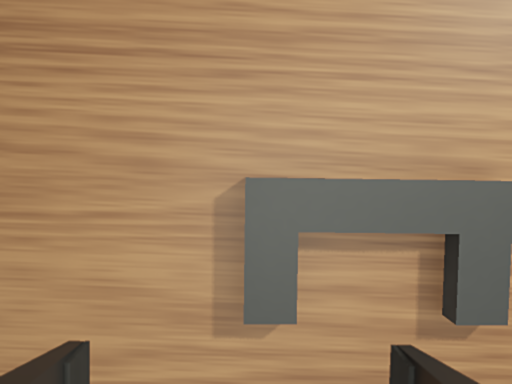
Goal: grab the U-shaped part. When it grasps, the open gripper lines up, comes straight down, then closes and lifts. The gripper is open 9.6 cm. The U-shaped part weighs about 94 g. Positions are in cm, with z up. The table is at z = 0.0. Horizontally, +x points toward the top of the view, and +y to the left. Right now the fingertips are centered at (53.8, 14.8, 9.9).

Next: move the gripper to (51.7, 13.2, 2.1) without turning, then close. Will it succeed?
No

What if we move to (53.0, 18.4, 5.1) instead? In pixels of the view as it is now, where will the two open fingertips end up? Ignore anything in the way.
(45, 330) and (268, 333)
